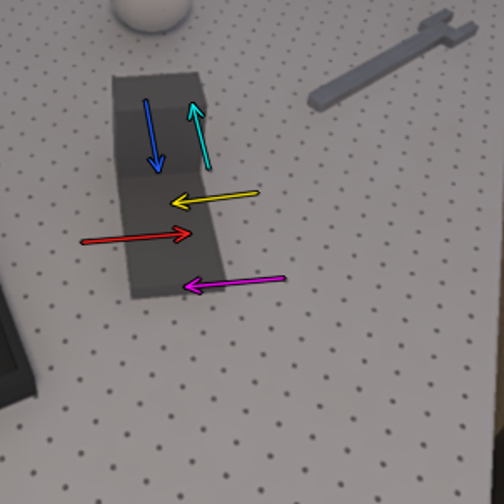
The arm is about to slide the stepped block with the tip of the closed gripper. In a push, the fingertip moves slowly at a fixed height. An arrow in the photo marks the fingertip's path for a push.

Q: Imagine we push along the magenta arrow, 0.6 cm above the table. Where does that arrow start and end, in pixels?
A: From (283, 278) to (186, 286)

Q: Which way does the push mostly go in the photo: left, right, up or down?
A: left

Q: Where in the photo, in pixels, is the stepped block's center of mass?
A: (160, 161)

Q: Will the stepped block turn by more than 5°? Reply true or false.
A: true
